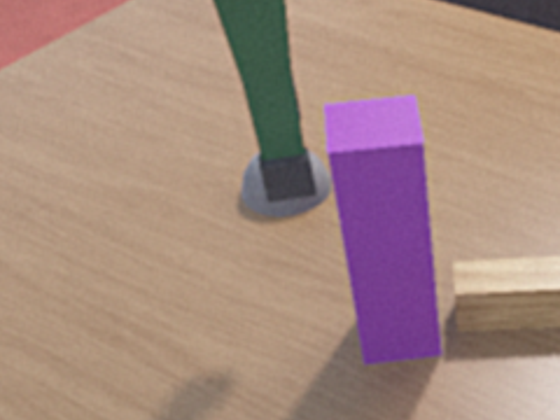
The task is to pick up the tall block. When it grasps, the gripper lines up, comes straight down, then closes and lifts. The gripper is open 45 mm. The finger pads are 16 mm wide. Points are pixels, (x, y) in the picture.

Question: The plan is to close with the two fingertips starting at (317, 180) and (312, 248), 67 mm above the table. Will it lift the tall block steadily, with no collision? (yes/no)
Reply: no
